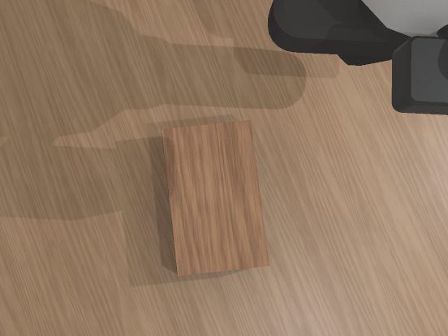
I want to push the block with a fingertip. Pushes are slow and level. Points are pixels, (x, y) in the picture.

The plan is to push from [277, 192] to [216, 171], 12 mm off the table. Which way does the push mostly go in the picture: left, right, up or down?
left

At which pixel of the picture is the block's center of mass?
[213, 198]

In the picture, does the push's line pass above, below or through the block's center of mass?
Above it

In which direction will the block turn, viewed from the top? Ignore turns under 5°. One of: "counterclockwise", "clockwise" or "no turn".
counterclockwise
